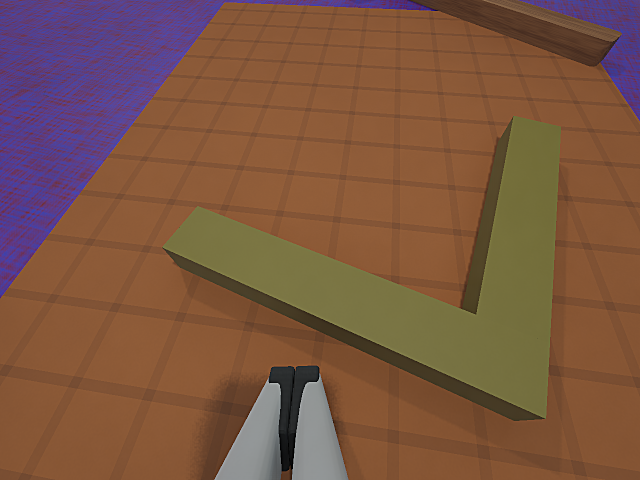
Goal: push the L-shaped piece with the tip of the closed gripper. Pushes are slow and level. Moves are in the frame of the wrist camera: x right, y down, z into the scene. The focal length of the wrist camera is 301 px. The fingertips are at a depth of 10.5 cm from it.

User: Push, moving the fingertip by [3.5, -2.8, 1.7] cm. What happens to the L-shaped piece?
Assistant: It slides along with almost no turn.

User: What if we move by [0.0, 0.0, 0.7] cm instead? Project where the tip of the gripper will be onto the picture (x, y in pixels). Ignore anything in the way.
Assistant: [297, 373]

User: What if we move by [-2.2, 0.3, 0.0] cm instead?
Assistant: [232, 389]

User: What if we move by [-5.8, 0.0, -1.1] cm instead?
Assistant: [107, 399]

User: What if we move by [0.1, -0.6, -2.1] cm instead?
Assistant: [293, 397]

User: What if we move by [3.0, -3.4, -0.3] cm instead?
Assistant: [384, 285]
